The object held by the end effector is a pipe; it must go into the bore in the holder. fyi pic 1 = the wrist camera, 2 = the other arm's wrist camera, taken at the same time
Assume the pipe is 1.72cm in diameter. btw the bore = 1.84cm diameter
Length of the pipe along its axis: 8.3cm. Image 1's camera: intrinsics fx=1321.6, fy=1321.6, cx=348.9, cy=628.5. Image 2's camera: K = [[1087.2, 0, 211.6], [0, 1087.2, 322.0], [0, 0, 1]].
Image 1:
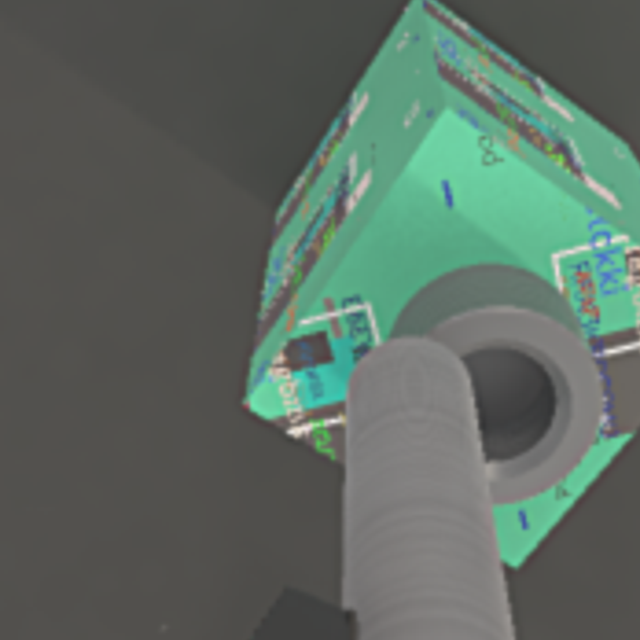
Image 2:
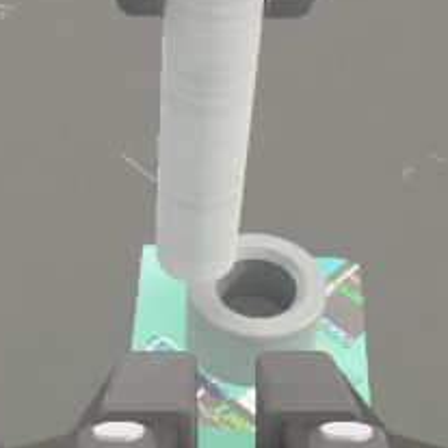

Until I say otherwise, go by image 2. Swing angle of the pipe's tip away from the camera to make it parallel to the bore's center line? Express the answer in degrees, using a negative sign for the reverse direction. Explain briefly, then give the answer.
Tip at [195, 254]
50 mm back along its center line: [209, 62]
If it were straight, that would be at [209, 62]
The difference has a component of 0.0 px nearer to the camera
At about 3.28 px/mm, that's 0.0 / 3.28 = 0.0 mm
Its rear end leans asin(0.0 / 50) = 0° that way
=> 0

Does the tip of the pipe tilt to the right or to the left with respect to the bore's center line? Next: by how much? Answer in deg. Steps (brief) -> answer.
Tip at [195, 254]
50 mm back along its center line: [209, 62]
If it were straight, that would be at [209, 62]
The difference has a component of 0.0 px to the left
At about 5.49 px/mm, that's 0.0 / 5.49 = 0.0 mm
Its rear end leans asin(0.0 / 50) = 0° that way
=> 0°

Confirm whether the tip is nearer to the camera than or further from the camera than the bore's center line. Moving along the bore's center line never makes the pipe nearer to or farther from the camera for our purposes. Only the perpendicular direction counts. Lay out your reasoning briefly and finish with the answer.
Image 2: tip at [195, 254], bore at [257, 281]
Image 1: tip at [409, 396], bore at [494, 412]
Let g be the gap along the axis, d the offset away from image 2's camera, and s the offset to the right in image 2
s ≈ -14.2 mm
In image 2 it looks 4.0 mm out along the axis: 0.69 g + 0.72 d + 0.03 s = 4.0
In image 1 it looks -4.6 mm out along the axis: 0.43 g - 0.58 d + 0.69 s = -4.6
Solving: g = 8.9 mm, d = -2.4 mm
=> nearer
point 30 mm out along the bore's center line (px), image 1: [514, 513]
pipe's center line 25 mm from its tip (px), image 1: [415, 482]
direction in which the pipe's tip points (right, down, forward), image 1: [0.01, -0.56, 0.83]
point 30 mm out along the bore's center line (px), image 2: [271, 181]
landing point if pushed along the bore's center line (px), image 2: [193, 282]
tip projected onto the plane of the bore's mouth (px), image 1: [407, 370]
